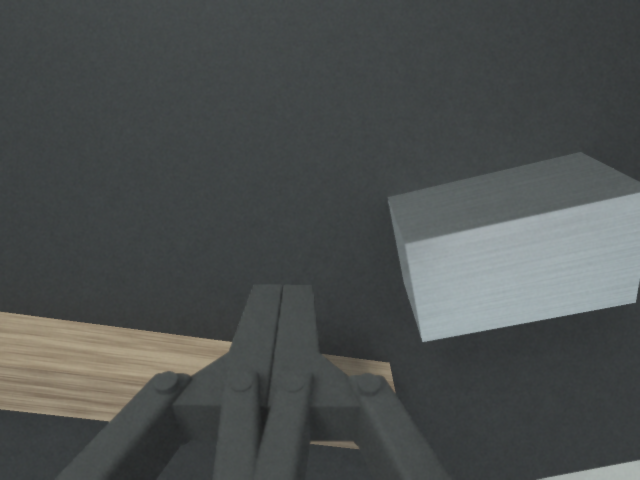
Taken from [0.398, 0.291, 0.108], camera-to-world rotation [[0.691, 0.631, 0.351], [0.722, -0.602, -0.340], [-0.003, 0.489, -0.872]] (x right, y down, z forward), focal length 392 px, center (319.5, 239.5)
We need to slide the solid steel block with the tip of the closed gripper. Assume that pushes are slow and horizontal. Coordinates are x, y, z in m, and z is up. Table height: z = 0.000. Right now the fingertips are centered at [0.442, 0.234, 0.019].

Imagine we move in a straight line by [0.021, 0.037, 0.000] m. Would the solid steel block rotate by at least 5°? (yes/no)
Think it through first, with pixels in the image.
The push goes from [283, 300] to [430, 270].
In the image, it goes mostly right.
The center of mass is at [502, 246]. Projected to the push's height, it's at [509, 255].
The push's line passes through the center of mass.
Pushing right, through the center of mass, slides it with almost no turn.
Answer: no

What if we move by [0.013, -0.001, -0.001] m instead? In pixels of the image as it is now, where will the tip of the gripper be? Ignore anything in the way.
[312, 325]

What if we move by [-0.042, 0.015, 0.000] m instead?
[201, 162]

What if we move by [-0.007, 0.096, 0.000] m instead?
[595, 9]

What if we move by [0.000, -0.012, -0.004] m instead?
[258, 314]

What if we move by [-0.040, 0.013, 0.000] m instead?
[200, 177]
